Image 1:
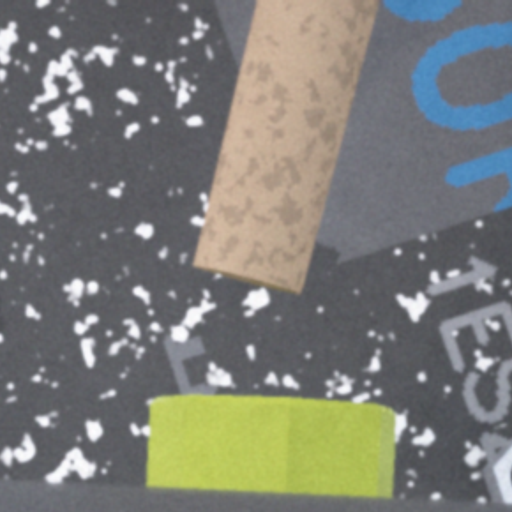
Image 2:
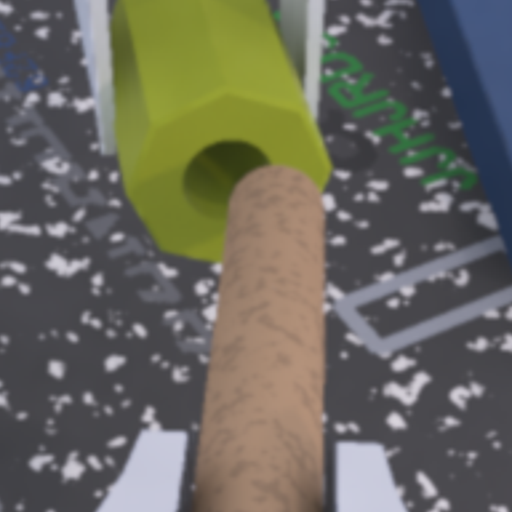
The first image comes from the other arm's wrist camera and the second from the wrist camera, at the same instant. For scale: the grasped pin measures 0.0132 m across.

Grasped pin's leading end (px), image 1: [247, 279]
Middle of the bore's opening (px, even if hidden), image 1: [277, 402]
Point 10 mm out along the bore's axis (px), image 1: [281, 322]
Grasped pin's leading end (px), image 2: [276, 210]
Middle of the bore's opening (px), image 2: [228, 180]
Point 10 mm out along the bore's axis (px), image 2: [238, 218]
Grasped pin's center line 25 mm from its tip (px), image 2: [270, 296]
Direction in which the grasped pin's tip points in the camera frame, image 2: [0.06, -0.61, 0.79]
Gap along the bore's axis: 14.2 mm
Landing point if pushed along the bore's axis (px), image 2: [259, 156]
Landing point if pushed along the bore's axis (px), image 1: [241, 399]
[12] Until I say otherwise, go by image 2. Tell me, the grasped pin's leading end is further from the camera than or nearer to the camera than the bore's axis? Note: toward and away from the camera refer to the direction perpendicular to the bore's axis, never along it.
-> Nearer
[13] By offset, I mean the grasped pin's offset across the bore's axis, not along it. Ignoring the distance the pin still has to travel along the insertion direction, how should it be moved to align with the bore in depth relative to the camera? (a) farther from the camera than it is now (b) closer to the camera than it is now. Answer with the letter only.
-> a
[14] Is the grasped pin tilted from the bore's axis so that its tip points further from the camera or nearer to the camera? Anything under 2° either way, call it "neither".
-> Further
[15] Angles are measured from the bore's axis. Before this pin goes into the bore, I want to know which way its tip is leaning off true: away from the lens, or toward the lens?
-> Away from the lens
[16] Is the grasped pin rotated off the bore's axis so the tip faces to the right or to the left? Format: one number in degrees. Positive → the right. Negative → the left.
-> 9.1
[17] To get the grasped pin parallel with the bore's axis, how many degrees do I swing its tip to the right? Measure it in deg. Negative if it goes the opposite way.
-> -9.1
